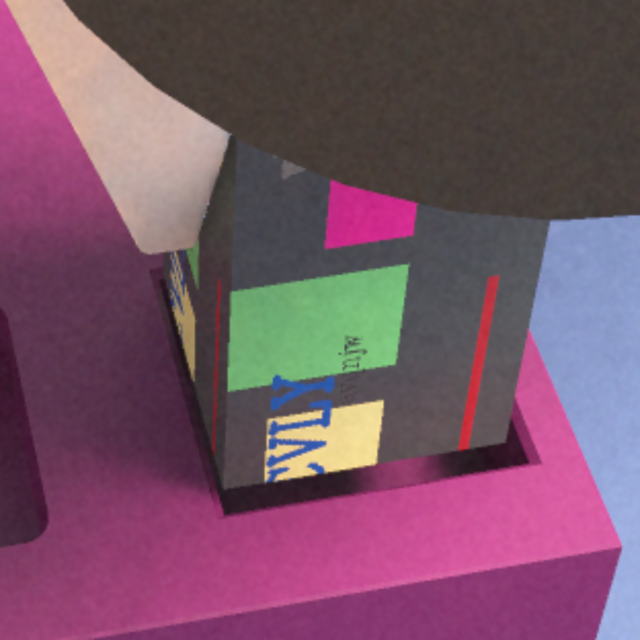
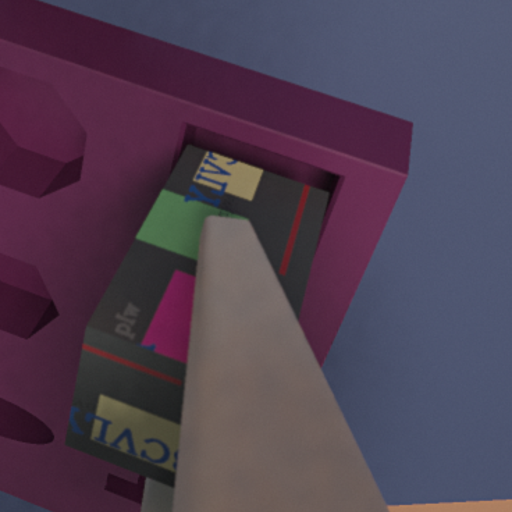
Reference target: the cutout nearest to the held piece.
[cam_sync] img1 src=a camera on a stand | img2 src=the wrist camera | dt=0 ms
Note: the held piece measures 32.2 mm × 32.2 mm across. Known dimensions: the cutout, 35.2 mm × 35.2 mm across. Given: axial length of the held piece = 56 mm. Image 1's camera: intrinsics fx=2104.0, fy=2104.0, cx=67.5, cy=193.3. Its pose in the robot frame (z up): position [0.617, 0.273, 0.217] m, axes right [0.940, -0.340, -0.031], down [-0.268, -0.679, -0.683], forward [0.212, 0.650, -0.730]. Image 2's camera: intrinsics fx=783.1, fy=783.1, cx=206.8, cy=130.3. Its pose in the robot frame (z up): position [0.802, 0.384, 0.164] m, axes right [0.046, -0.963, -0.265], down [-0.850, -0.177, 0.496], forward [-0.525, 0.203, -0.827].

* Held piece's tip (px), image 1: (327, 354)
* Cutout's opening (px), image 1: (337, 362)
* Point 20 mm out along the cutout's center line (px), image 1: (348, 248)
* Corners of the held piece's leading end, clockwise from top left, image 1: (162, 272), (421, 232), (505, 442), (223, 489)
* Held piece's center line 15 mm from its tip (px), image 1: (335, 269)
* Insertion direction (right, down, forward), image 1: [0.03, 0.68, 0.73]
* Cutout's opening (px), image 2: (242, 213)
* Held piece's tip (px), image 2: (240, 223)
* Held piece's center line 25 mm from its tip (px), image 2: (211, 297)
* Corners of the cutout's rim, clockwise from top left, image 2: (185, 126), (339, 178), (295, 292), (157, 243)
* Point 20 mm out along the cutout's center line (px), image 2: (220, 269)
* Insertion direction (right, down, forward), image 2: [0.26, -0.50, 0.83]
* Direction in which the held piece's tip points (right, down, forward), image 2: [0.26, -0.50, 0.83]
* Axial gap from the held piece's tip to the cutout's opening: 2.2 mm
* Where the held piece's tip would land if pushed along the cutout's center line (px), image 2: (242, 217)
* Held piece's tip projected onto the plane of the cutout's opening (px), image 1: (326, 366)
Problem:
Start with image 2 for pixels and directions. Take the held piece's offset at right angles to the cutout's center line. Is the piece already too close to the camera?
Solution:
No
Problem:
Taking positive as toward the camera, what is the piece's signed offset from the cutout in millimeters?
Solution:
-1.3 mm
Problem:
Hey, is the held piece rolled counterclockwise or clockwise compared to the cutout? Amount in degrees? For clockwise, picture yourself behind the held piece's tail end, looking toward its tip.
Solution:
0.1 degrees clockwise
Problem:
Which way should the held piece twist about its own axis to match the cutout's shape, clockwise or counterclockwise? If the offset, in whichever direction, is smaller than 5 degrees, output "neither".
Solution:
neither
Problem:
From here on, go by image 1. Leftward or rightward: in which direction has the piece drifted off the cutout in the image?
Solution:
Leftward
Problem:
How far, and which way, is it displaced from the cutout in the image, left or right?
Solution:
1.2 mm left
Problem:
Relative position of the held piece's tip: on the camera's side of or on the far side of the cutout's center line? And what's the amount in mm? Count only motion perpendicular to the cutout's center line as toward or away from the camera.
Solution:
0.7 mm to the camera's side
